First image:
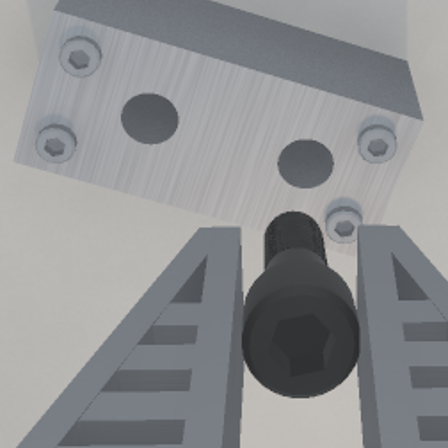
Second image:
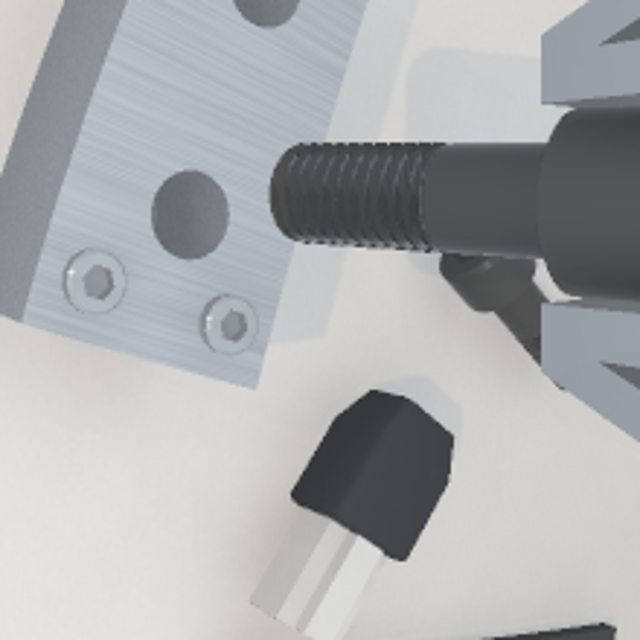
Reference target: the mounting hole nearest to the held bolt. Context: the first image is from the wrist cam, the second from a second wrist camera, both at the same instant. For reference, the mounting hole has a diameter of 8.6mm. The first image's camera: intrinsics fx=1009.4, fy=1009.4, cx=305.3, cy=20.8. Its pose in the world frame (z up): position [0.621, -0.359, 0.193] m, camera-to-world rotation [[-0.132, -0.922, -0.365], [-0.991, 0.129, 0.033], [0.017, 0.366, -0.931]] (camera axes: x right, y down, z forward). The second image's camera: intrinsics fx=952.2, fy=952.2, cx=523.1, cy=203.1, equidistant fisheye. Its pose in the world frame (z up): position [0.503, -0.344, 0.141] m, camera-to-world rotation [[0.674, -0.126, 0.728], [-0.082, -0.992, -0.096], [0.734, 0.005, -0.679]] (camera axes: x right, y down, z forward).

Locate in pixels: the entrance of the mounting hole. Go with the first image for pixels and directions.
x=305, y=164
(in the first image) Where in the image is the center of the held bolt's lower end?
x=293, y=238
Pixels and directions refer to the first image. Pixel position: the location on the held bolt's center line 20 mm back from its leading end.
x=298, y=297
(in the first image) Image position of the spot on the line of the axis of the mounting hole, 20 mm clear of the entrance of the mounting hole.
x=308, y=238
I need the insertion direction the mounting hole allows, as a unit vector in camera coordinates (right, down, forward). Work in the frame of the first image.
[-0.02, -0.37, 0.93]
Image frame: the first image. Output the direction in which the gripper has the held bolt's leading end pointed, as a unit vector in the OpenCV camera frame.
[-0.04, -0.13, 0.99]
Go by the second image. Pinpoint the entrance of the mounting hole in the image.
x=190, y=215
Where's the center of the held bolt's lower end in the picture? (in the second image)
x=300, y=193
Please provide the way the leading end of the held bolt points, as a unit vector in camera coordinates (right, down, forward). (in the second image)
[-0.88, -0.03, 0.48]
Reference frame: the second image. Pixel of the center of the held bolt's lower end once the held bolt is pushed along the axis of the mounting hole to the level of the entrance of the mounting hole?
x=188, y=194
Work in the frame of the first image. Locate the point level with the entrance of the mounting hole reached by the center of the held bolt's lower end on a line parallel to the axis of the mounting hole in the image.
x=292, y=165
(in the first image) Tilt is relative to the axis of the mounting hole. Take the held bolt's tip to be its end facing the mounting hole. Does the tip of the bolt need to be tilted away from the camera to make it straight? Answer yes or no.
no
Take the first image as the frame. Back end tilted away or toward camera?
toward
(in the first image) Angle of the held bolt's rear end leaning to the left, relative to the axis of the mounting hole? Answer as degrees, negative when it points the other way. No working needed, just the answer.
-2
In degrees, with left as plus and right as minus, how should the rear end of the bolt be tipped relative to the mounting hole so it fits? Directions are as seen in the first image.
+2°
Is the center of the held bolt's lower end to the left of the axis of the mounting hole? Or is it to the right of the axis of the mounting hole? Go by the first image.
left
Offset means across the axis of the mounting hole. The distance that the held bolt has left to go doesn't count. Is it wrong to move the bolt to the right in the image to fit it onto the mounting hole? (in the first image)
No
